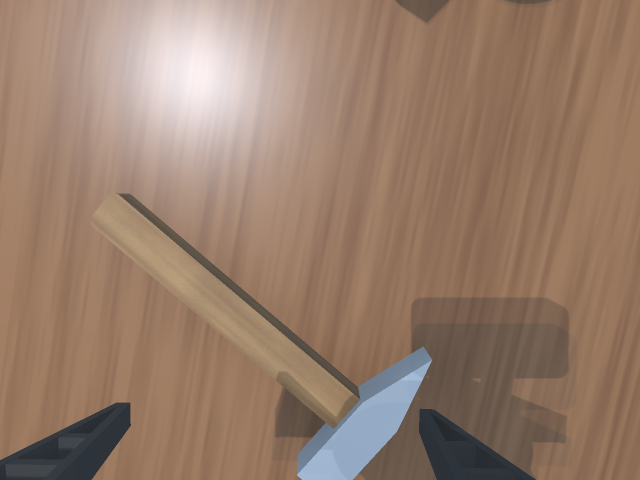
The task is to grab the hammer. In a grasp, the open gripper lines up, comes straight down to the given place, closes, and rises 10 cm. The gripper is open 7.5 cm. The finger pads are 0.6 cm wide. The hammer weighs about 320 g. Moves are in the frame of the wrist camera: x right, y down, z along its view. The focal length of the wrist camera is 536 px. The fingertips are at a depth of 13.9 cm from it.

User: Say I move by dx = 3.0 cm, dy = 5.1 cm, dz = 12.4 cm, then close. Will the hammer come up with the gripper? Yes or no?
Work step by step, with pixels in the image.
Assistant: Open fingertips: (280, 436) and (433, 439)
Their height above the table: 2.8 cm
Way in: clear.
Between the pads: nothing. They close 0.5 cm short of it.
Answer: No

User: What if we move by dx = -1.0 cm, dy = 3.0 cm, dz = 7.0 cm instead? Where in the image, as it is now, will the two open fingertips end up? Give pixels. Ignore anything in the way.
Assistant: (168, 432) and (360, 436)

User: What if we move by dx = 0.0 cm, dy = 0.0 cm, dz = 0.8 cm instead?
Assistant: (140, 404) and (413, 410)

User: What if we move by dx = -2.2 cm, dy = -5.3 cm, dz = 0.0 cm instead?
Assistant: (47, 209) and (335, 215)
